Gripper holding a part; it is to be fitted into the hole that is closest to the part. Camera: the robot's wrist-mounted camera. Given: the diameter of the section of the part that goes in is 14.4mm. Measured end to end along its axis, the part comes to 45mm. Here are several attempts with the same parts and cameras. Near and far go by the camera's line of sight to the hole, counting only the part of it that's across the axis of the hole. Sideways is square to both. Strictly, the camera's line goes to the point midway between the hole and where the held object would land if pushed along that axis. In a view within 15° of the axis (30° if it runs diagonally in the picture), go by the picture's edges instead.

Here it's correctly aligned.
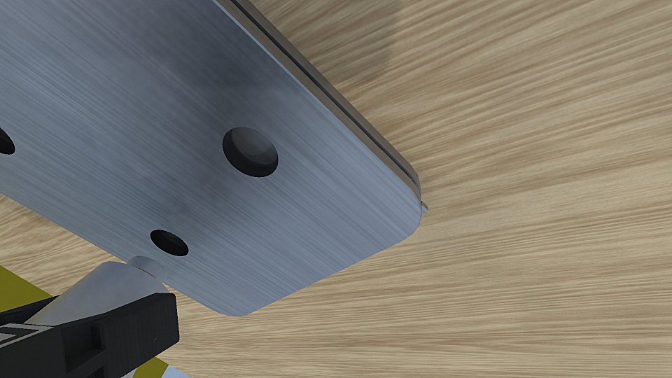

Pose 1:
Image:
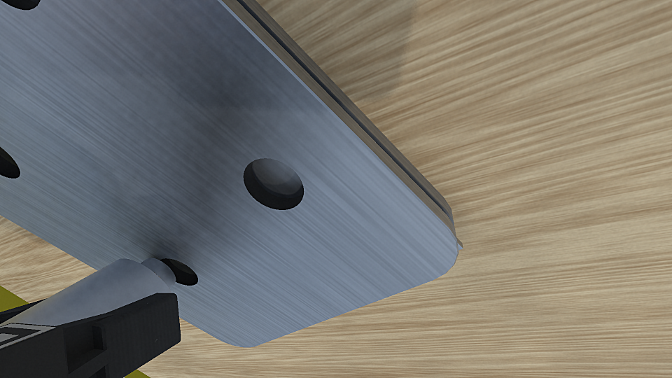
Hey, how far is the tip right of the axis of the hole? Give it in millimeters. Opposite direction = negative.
-5.3
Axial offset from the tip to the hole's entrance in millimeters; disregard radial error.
1.5 mm

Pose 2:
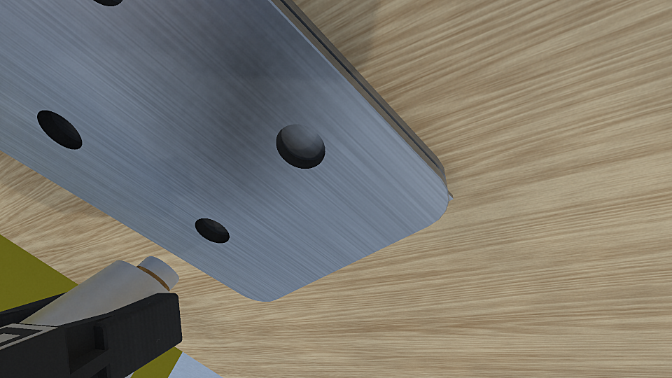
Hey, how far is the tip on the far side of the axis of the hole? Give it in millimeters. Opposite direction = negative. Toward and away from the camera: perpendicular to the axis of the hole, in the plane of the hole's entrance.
-2.6
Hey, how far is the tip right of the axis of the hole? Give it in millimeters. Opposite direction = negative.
-6.5
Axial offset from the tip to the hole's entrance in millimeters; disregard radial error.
25.3 mm

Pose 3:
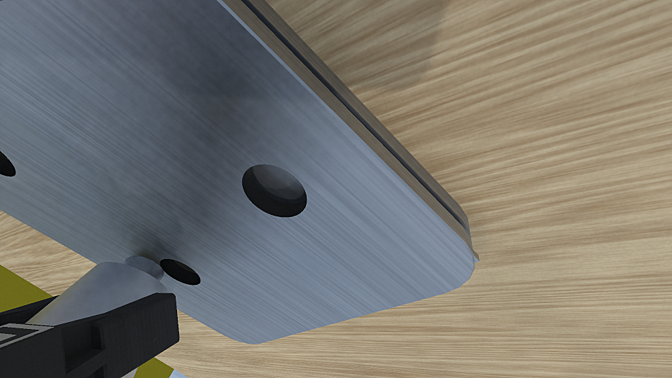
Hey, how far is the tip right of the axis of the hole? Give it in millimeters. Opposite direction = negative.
-11.1
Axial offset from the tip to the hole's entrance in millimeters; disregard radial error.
1.2 mm
